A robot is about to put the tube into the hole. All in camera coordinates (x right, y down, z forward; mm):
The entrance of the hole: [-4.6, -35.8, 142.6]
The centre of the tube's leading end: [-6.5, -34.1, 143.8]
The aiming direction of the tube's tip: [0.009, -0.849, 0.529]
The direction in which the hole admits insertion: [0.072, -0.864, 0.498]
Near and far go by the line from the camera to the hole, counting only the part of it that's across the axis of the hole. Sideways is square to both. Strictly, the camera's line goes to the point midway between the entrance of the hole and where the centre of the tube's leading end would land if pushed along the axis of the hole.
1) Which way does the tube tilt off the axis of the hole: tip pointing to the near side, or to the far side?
Far side

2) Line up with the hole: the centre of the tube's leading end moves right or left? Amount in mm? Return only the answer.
1.6 mm right

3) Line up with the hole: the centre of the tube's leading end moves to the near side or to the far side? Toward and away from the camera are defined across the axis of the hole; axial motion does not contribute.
Near side
